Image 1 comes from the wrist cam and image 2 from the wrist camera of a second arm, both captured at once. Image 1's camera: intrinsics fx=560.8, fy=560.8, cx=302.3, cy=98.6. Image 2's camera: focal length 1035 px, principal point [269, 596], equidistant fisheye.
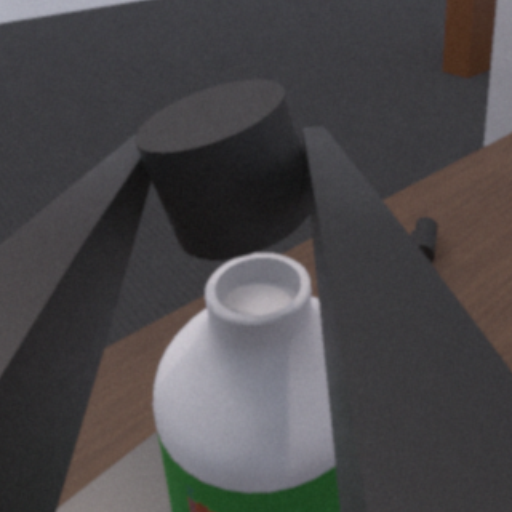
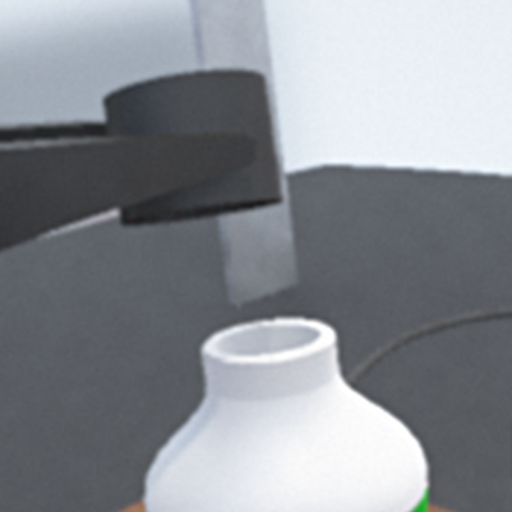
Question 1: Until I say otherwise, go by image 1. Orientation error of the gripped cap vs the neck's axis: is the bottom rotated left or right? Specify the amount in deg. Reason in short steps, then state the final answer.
Bottom at [247, 212]
30 mm back along its center line: [211, 116]
If it were straight, that would be at [238, 112]
The difference has a component of 27.5 px left
At about 3.94 px/mm, that's 27.5 / 3.94 = 7.0 mm
Its back end leans asin(7.0 / 30) = 13° that way, so its bottom points right
=> right, 13°
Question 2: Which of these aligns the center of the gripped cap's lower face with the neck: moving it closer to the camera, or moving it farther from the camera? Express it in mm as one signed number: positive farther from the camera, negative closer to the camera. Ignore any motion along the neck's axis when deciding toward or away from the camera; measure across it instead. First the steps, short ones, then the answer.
Image 1: bottom at [247, 212], neck at [258, 284]
Image 2: bottom at [202, 213], neck at [267, 339]
Let g be the gap along the axis, d the offset away from image 1's camera, and s the offset to the right in image 1
s ≈ -1.6 mm
In image 1 it looks 19.0 mm out along the axis: 0.78 g + 0.63 d = 19.0
In image 2 it looks -11.8 mm across the axis (right is positive): 0.99 d + 0.14 s = -11.8
Solving: g = 33.8 mm, d = -11.7 mm
=> 11.7
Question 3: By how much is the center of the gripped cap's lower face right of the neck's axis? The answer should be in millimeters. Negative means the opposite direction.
-1.6
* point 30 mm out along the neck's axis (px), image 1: [251, 202]
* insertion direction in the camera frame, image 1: [0.03, 0.93, 0.36]
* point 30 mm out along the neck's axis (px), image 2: [253, 222]
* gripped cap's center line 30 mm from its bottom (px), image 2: [184, 94]
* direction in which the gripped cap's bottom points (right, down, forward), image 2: [0.14, 0.94, 0.30]
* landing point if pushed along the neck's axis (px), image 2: [220, 345]
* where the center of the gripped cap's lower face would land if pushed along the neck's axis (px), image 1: [255, 311]
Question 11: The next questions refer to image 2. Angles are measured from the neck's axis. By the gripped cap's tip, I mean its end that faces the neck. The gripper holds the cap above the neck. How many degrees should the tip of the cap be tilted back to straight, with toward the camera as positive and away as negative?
-13°
